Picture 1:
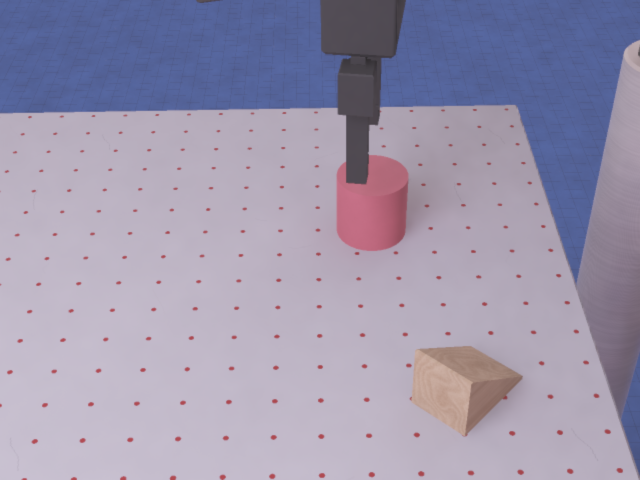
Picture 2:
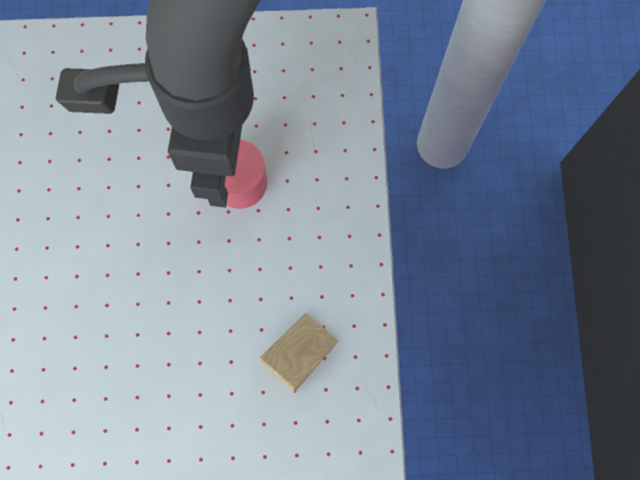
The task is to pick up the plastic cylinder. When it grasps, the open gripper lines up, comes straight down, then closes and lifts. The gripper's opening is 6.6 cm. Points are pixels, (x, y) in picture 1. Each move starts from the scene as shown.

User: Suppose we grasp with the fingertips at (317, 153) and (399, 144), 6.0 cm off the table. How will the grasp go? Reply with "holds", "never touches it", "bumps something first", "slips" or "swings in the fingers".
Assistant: never touches it

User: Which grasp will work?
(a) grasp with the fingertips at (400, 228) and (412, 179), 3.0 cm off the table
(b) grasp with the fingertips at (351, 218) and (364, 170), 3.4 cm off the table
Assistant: (b)

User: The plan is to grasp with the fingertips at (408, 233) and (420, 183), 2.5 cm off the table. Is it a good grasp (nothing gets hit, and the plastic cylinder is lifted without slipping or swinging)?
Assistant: No.

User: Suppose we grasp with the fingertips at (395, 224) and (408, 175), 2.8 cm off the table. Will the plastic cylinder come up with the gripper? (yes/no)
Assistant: no

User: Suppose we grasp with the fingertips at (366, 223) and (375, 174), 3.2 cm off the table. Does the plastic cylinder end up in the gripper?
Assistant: Yes.

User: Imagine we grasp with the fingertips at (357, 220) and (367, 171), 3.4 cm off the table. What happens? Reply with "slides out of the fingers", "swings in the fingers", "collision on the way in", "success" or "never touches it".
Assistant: success
